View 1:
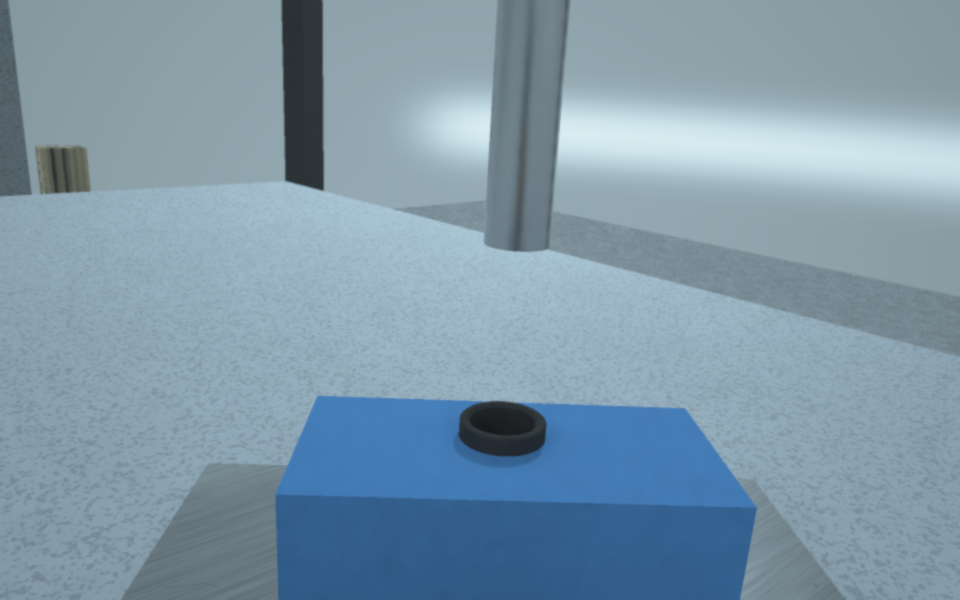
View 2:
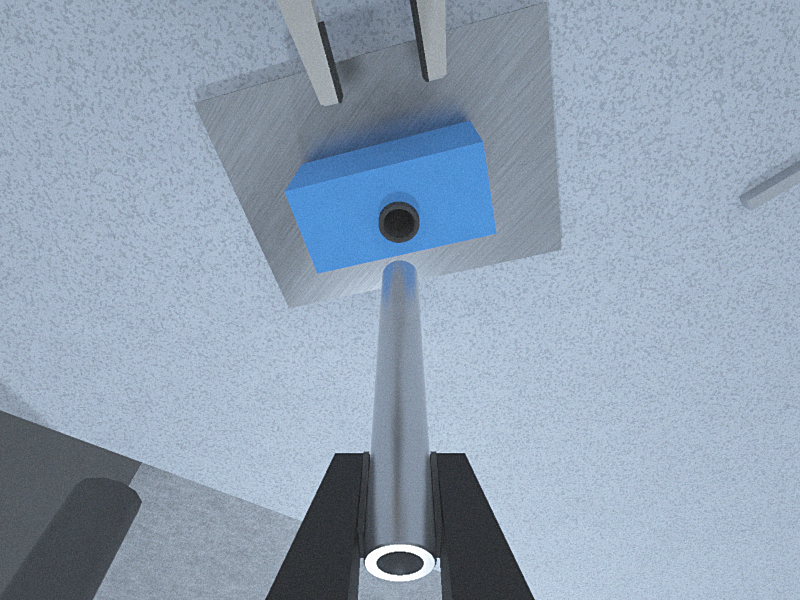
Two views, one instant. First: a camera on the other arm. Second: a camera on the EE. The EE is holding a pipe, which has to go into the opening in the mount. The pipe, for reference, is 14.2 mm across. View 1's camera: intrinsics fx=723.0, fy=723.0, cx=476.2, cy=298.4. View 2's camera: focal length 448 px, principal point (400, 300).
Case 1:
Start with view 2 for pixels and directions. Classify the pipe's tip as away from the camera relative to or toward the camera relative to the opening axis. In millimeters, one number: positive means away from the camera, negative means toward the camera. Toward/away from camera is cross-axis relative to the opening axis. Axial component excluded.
+5.6

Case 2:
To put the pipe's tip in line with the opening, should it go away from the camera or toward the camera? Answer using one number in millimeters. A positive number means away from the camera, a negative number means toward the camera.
-5.6

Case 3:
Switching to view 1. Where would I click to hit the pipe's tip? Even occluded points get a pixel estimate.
(516, 244)

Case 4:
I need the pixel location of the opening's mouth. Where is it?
(503, 418)

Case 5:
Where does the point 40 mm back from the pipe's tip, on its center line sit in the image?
(530, 45)

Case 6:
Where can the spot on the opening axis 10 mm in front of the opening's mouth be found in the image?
(506, 376)

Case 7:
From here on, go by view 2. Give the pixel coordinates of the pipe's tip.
(400, 276)

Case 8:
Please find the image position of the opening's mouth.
(398, 224)

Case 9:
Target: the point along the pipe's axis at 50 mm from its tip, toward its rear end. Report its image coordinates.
(400, 358)

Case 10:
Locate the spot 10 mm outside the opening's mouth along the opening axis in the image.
(398, 233)

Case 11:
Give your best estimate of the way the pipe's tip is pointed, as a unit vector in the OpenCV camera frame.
[0.00, -0.54, 0.84]

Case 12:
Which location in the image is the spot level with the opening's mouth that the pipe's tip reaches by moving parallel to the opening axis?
(400, 235)

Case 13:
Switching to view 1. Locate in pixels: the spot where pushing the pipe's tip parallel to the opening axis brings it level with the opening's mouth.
(505, 407)

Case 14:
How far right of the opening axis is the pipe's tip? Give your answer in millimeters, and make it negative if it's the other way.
+0.3
